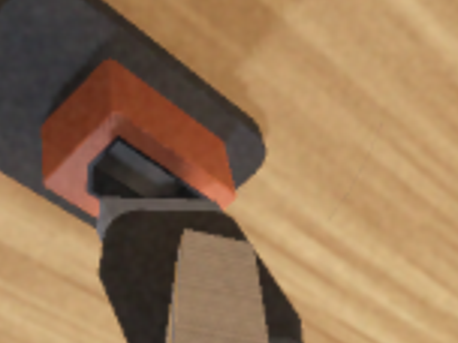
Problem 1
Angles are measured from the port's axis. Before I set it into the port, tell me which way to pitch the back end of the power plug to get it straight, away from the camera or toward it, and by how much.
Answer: Away from the camera by 9°

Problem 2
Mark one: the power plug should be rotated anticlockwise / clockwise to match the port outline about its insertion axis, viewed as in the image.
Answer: clockwise

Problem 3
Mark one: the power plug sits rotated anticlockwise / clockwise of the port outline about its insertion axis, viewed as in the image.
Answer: anticlockwise

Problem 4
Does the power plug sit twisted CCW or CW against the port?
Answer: It sits twisted 31° CCW.

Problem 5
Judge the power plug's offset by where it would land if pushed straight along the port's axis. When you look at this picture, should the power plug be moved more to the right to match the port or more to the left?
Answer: left

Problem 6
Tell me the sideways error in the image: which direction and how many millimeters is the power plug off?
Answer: Right, 1.1 mm

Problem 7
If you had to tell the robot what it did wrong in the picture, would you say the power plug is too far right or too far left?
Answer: I'd say it's too far right.

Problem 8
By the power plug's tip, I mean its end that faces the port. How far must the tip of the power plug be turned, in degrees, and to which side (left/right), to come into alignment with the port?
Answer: 11 degrees, right
